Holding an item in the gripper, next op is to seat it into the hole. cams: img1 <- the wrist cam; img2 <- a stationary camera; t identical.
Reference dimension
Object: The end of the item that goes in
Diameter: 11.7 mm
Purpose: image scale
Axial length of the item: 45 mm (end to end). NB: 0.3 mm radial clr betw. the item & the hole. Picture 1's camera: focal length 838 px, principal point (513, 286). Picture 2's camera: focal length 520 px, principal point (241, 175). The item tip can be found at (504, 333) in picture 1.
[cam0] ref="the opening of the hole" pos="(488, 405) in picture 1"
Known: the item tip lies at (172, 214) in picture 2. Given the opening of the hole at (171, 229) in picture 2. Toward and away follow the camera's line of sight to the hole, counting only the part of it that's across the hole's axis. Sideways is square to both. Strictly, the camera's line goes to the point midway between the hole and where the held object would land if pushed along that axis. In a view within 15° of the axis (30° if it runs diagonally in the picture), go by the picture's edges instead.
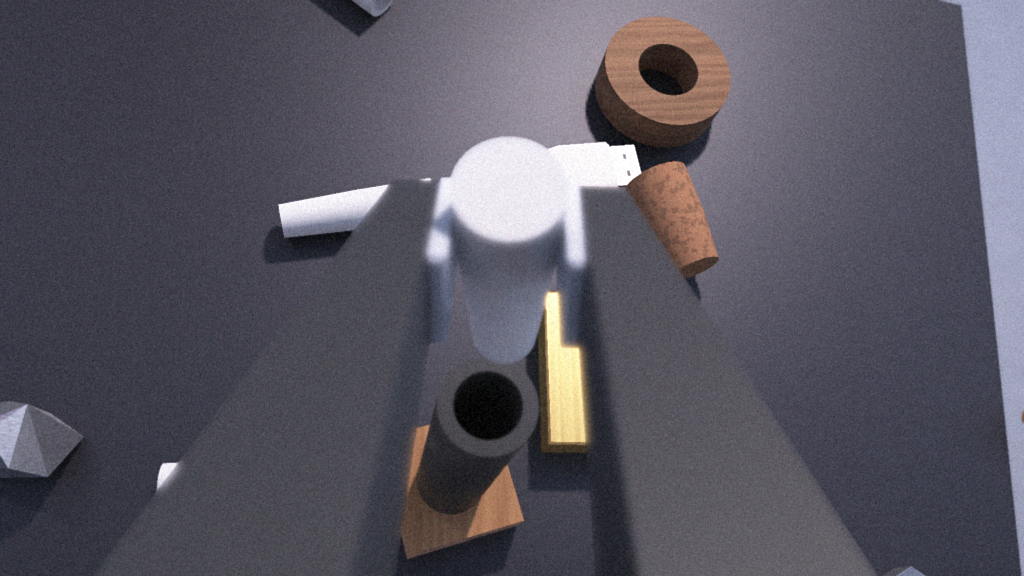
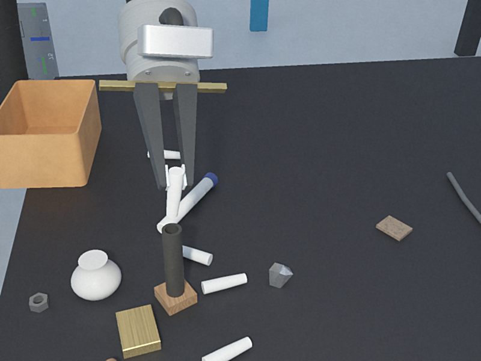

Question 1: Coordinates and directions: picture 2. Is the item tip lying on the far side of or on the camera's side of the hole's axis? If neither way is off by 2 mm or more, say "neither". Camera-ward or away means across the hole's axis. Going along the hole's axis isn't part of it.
Camera's side

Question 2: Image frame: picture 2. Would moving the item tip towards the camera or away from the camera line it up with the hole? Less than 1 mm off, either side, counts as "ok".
Away

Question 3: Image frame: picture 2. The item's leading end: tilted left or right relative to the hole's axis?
Left

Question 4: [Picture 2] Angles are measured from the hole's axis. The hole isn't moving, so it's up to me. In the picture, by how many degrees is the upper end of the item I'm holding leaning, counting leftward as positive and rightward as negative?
-7°

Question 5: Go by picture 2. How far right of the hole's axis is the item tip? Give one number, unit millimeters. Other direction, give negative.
1

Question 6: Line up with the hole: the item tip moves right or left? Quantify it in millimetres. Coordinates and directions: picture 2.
Left, 1 mm
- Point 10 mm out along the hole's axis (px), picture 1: (495, 390)
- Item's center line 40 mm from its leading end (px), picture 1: (508, 209)
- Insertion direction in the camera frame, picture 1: [-0.15, 0.37, 0.92]
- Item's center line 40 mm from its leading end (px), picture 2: (176, 175)
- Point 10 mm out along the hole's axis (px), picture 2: (171, 220)
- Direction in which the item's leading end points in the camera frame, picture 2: [-0.15, 0.83, 0.54]
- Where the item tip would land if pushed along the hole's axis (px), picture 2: (173, 233)
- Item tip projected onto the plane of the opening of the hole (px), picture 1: (487, 372)

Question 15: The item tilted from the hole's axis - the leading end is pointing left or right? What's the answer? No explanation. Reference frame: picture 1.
Right
